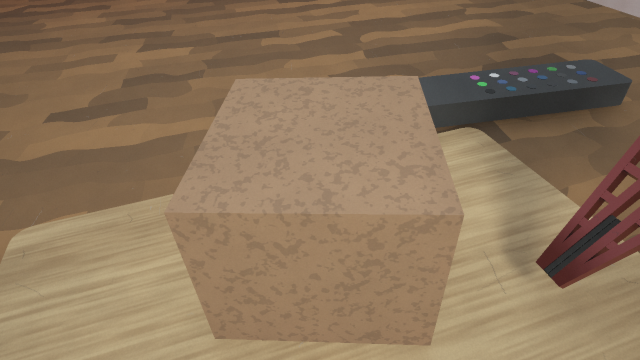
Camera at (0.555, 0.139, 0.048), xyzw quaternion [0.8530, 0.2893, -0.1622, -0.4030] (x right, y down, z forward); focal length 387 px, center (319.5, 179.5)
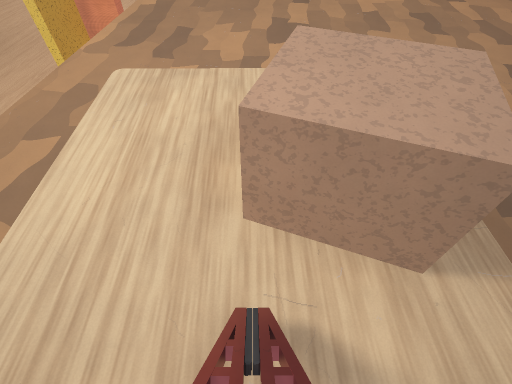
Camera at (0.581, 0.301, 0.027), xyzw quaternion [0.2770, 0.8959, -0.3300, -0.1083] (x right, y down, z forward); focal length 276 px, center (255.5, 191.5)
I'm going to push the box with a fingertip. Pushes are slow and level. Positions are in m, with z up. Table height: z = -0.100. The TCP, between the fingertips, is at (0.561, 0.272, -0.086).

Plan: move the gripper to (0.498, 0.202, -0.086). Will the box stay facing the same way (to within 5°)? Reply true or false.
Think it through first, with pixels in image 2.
The push goes from (252, 312) to (274, 153).
In image 2, it goes mostly up.
The center of mass is at (355, 141). Projected to the push's height, it's at (345, 169).
The push's line passes left of the center of mass.
Pushing up, left of the center of mass, turns it clockwise.
Answer: false

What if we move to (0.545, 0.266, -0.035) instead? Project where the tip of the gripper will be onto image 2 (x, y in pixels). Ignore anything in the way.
(287, 205)
